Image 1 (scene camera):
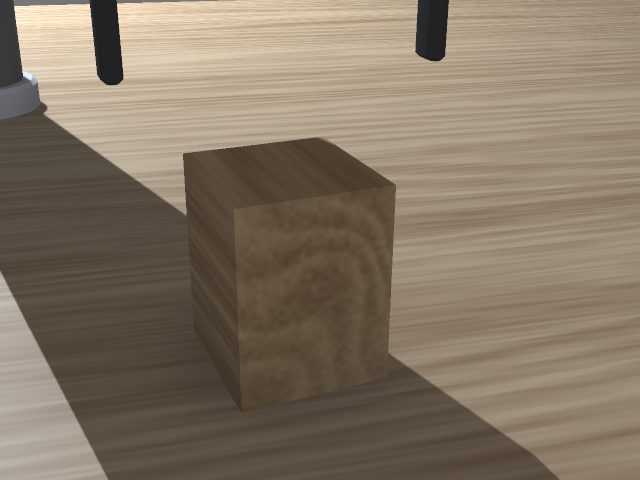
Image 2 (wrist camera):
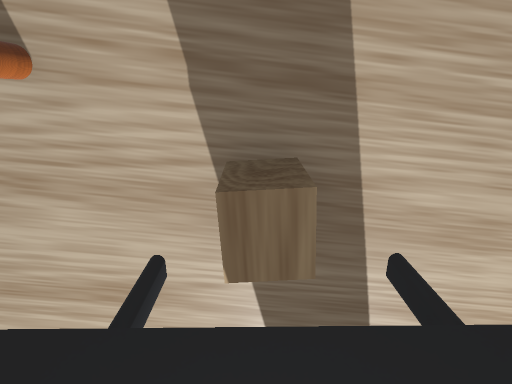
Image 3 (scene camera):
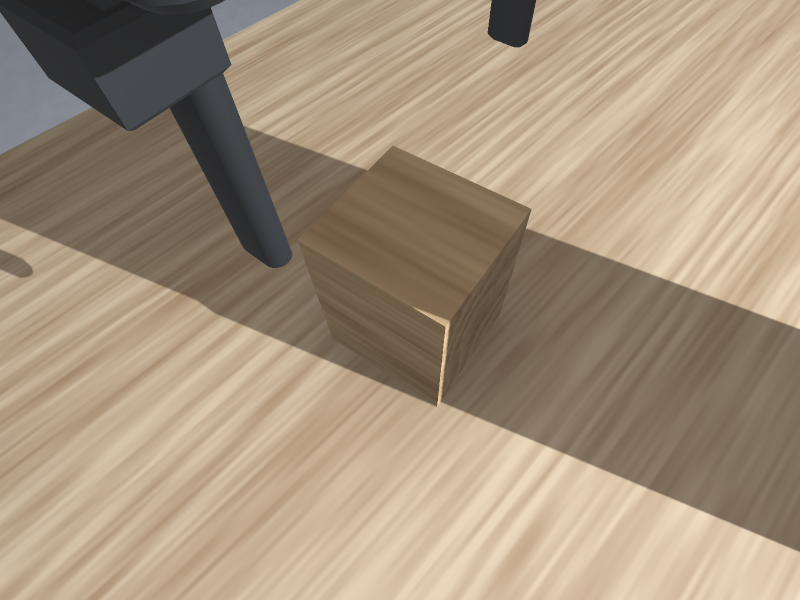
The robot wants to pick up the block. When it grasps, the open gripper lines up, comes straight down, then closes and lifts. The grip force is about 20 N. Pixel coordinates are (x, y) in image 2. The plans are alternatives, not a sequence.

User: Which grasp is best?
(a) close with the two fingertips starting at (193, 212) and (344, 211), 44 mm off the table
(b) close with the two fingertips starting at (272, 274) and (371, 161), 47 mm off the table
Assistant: (a)

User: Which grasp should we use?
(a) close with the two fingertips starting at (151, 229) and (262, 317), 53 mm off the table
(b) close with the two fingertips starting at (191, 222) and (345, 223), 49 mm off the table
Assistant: (b)

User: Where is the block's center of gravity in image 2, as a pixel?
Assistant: (265, 212)

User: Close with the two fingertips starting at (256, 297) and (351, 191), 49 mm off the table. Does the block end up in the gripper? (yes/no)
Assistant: no

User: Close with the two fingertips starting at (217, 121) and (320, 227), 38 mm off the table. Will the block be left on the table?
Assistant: Yes

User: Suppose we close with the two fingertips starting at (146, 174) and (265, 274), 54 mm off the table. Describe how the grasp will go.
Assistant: It slips out as the fingers close.
